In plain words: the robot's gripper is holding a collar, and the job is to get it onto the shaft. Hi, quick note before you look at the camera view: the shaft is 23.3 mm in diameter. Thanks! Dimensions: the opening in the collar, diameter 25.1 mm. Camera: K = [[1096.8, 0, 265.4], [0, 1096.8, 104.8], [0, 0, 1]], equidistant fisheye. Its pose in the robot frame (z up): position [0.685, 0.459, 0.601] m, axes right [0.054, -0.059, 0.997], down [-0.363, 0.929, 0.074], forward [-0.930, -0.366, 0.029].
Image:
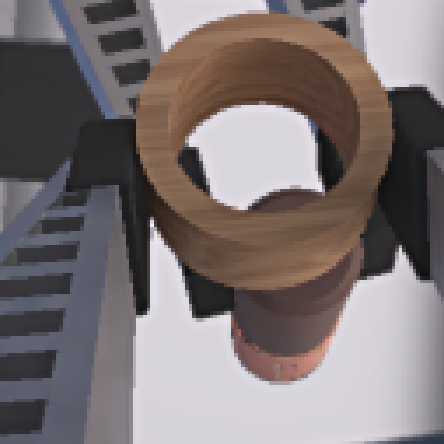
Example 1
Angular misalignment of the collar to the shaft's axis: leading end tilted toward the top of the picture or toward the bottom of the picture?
Down
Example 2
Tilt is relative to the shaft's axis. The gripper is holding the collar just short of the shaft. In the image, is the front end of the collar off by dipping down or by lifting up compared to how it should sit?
down
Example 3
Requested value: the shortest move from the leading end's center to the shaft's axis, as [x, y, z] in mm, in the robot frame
[0.2, 2.0, 7.0]
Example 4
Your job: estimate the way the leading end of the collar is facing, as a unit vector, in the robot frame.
[-1.00, 0.09, 0.02]
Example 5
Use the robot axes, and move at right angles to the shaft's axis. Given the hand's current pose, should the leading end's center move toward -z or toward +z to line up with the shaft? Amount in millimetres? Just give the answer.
+z, 7.0 mm
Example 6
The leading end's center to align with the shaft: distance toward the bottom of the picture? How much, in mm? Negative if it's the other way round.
2.4
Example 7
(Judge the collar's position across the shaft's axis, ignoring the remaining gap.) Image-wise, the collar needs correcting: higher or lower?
Lower
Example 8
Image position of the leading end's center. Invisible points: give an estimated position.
(259, 180)
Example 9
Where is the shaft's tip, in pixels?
(297, 248)
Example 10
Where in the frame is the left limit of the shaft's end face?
(241, 248)
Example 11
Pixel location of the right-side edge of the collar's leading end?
(373, 181)
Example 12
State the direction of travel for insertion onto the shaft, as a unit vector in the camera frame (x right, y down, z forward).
[-0.02, 0.37, 0.93]
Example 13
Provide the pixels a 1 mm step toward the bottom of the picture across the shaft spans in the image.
5.6
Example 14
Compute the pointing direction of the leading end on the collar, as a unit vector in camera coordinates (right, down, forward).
[-0.04, 0.45, 0.89]
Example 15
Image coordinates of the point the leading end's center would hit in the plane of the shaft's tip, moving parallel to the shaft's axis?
(257, 235)
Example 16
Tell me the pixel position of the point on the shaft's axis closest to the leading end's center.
(306, 196)
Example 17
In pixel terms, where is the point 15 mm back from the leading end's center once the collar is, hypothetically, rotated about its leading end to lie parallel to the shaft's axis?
(261, 146)
